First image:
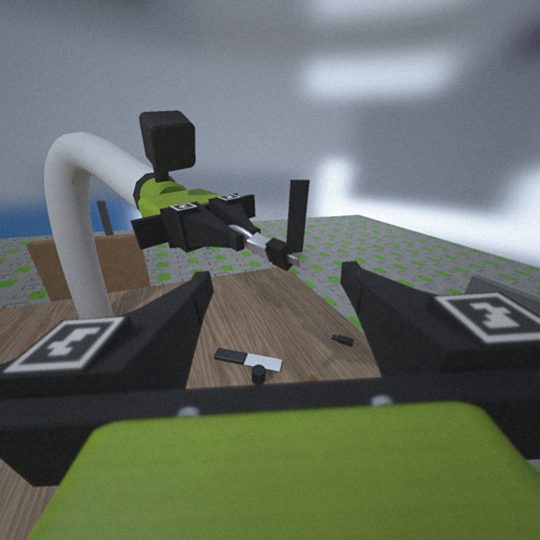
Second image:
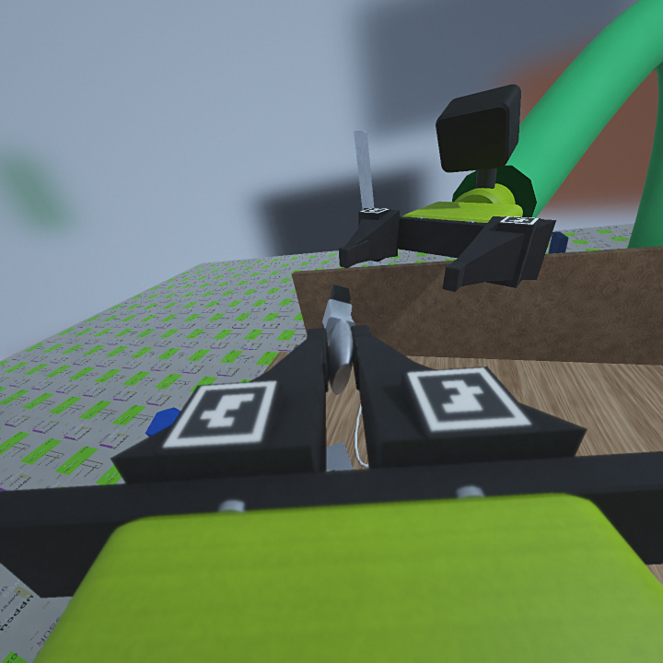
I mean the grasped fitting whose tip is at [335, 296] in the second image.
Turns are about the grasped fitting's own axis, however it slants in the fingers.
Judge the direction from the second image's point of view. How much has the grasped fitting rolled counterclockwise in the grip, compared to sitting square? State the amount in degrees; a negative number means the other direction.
-19

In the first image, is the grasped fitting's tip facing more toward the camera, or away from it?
toward

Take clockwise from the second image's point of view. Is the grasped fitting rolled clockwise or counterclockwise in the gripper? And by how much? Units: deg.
clockwise, 19°
